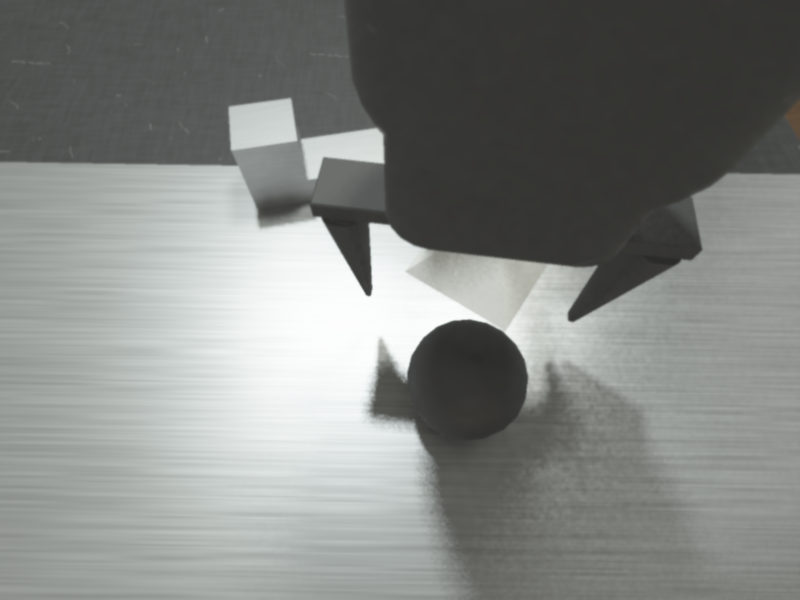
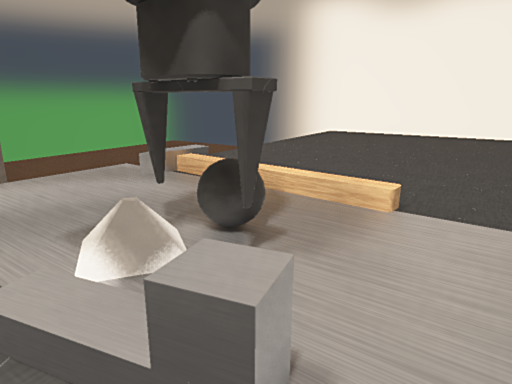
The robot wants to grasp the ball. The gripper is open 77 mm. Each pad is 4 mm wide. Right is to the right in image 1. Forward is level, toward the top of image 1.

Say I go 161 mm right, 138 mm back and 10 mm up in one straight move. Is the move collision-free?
No.
